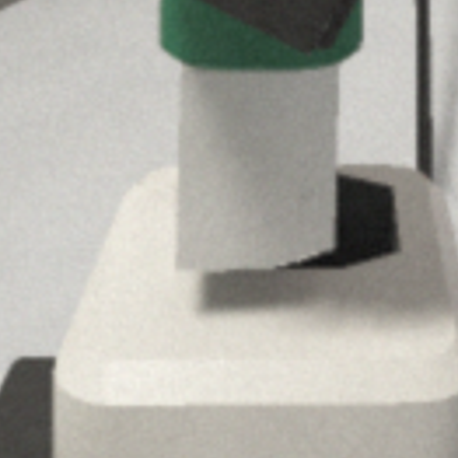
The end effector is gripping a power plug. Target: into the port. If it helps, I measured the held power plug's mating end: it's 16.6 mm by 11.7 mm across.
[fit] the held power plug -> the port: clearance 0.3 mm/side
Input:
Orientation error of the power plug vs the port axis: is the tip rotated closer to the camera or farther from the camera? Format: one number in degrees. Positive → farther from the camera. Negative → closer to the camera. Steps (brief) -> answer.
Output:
If it were straight, the power plug would be seen about 64° from end-on
It's seen about 63° from end-on
Its tail end leans 64 - 63 = 1° closer to the camera, so its tip points farther from the camera
Answer: 1
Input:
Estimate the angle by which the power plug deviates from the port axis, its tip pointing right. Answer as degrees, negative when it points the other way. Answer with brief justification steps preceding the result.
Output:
Tip at (255, 214)
10 mm back along its center line: (258, 92)
If it were straight, that would be at (255, 91)
The difference has a component of 3.4 px right
At about 12.53 px/mm, that's 3.4 / 12.53 = 0.3 mm
Its tail end leans asin(0.3 / 10) = 2° that way, so its tip points left
Answer: -2
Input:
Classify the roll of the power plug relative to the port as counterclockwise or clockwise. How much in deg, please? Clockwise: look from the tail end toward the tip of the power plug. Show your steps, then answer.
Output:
Across its tip, its midline runs from (181, 215) to (327, 212)
Matched to the port, that would run from (182, 212) to (327, 215)
So it's rolled about 5° counterclockwise
Answer: counterclockwise, 5 degrees
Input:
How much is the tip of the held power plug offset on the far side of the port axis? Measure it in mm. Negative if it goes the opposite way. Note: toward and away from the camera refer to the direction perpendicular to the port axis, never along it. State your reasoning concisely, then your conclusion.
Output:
Tip at (255, 214), port at (327, 217)
Gap along the axis ≈ 4.0 mm
Pushed straight in, it lands at (254, 262)
Its miss has a component of 44.1 px closer to the camera
Scale that way ≈ 6.02 px/mm
Offset = 44.1 / 6.02 = 7.3 mm
Answer: -7.3
